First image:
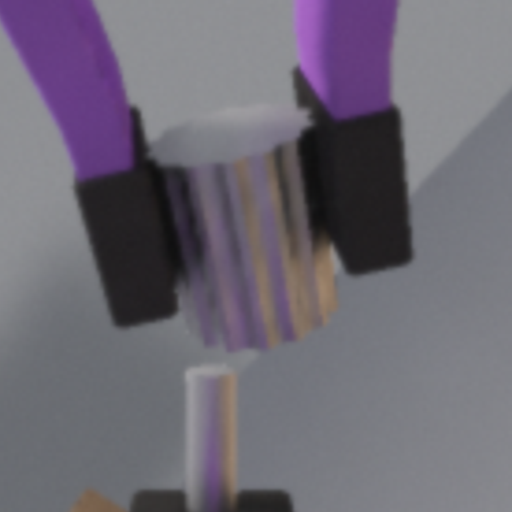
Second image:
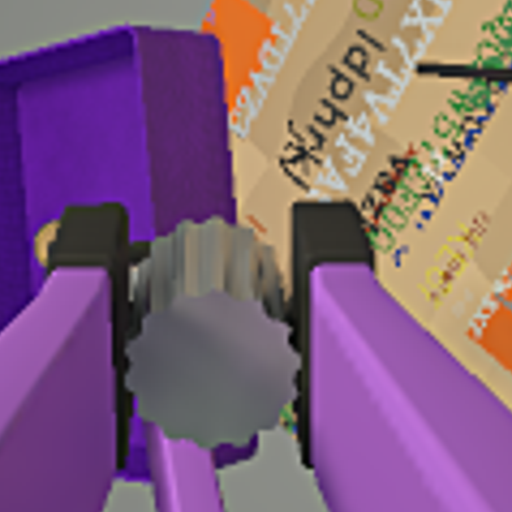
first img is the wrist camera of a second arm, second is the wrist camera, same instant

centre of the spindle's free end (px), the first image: [211, 370]
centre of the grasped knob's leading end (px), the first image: [262, 312]
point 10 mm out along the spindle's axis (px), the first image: [211, 291]
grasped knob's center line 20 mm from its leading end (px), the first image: [233, 159]
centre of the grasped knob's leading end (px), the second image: [210, 288]
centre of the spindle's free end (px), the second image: [152, 299]
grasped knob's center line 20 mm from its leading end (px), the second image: [211, 359]
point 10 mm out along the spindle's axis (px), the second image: [165, 307]
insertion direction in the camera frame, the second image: [-0.17, 0.02, 0.99]
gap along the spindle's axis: 7 mm
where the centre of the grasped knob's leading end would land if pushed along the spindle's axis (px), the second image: [199, 283]
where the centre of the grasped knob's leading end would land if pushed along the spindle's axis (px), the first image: [261, 367]
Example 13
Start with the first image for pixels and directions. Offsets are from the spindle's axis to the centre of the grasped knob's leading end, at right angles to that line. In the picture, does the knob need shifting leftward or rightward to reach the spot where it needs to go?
It needs shifting leftward.
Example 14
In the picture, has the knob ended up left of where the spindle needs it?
No
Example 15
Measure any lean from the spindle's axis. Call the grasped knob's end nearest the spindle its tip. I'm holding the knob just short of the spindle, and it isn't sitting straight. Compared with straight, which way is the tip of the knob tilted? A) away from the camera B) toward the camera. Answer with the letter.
A
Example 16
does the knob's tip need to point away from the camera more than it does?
no
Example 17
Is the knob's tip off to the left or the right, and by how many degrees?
The right, 11°
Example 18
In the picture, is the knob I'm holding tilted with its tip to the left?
No
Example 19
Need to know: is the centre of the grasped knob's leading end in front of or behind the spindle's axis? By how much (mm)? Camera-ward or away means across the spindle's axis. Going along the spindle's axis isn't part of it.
behind, 2 mm
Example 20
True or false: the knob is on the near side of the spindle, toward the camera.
False
